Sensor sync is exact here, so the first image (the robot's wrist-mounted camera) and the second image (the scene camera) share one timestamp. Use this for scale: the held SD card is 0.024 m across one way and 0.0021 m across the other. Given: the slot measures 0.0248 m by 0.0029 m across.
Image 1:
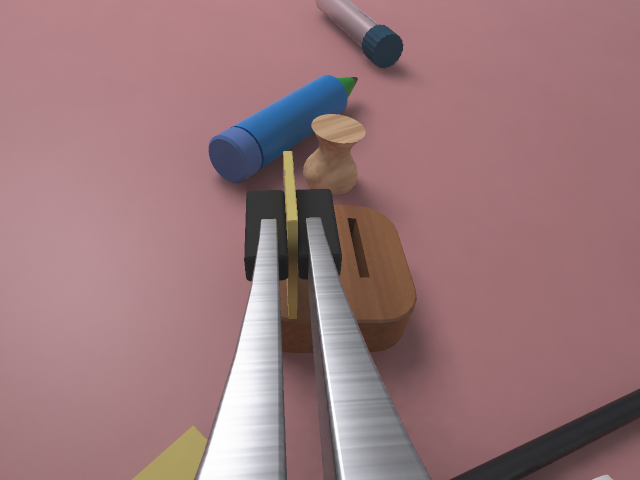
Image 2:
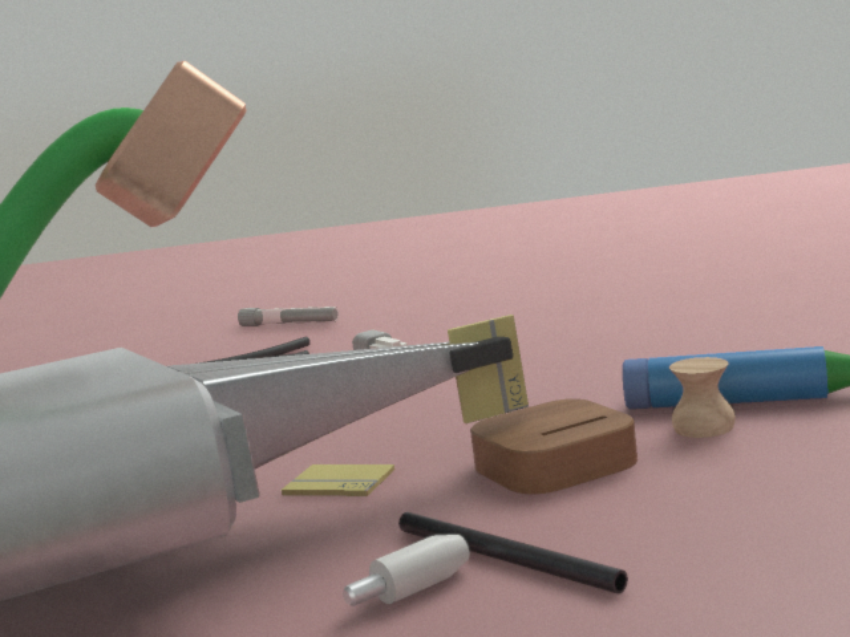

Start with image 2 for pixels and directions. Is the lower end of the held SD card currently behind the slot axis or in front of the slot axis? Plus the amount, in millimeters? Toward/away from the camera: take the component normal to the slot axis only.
11 mm behind
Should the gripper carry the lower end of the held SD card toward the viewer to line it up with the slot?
yes
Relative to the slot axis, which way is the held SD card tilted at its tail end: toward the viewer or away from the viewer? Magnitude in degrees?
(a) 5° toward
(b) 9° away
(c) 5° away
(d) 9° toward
c
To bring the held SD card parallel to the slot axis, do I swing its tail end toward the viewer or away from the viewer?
toward
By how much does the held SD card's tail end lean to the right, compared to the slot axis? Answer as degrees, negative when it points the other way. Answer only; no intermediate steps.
-3
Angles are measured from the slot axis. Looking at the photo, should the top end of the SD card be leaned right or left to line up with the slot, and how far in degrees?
Right, 3°
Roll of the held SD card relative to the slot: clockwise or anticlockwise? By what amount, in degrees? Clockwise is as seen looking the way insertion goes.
1° clockwise
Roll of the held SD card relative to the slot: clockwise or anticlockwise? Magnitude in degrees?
1° clockwise
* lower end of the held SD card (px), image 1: [290, 281]
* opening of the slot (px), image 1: [357, 246]
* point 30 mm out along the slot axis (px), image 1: [380, 161]
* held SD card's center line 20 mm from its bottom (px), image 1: [290, 224]
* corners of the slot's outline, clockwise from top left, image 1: [347, 218], [356, 218], [369, 277], [359, 277]
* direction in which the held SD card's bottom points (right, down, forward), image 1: [-0.04, 0.71, 0.70]
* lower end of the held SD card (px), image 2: [496, 415]
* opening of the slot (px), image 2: [574, 425]
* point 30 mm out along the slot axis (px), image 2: [564, 336]
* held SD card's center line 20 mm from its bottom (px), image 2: [486, 357]
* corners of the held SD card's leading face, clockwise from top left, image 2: [463, 423], [526, 406], [529, 406], [466, 424]
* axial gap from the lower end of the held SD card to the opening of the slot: 3 mm
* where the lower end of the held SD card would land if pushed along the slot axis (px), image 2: [497, 424]
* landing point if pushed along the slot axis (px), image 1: [289, 289]
